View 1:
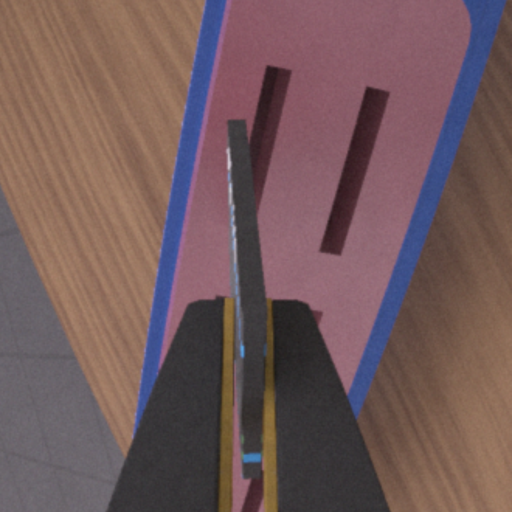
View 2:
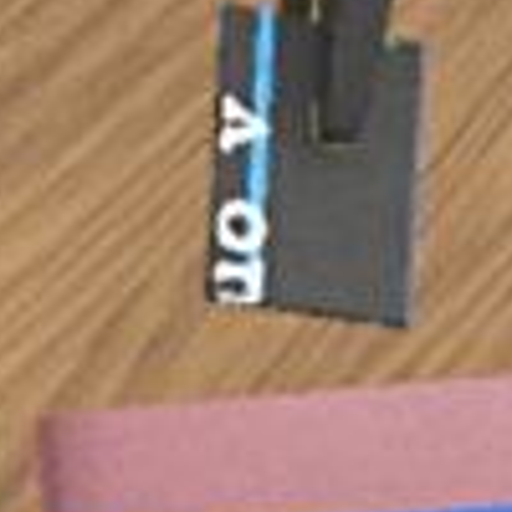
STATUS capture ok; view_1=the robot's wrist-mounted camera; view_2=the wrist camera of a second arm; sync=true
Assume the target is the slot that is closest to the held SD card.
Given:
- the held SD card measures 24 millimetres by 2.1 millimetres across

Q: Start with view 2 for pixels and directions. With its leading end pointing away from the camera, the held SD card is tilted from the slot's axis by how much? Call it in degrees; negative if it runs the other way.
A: -5
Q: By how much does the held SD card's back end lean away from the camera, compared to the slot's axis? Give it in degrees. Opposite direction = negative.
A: 5
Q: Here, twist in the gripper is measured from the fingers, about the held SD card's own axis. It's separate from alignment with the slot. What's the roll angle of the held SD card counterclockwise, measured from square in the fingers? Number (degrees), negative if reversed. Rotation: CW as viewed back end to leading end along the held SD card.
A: 0
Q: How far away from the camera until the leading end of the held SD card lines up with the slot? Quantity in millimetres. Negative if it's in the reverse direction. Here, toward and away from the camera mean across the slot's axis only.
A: 1.9
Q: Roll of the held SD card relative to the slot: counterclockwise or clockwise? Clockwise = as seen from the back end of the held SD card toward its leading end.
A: Counterclockwise
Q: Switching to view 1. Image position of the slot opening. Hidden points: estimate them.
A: (258, 156)
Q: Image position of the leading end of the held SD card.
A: (236, 204)
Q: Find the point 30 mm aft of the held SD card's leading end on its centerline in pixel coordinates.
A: (251, 390)
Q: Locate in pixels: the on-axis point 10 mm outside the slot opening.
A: (262, 186)
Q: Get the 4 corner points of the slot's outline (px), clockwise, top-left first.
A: (266, 64), (292, 70), (251, 240), (228, 236)
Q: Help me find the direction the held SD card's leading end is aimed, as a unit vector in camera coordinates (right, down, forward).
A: [-0.06, -0.71, 0.70]
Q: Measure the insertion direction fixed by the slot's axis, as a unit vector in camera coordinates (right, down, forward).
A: [-0.04, -0.59, 0.81]
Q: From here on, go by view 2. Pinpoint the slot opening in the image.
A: (285, 404)
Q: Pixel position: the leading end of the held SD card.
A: (309, 313)
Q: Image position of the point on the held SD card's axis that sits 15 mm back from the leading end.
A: (316, 178)
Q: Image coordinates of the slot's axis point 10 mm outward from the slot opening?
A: (277, 314)
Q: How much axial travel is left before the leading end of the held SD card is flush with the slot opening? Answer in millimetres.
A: 9.3 mm
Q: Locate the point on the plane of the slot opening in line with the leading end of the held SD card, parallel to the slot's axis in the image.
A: (317, 398)
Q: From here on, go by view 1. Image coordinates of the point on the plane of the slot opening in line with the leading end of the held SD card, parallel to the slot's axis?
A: (235, 175)
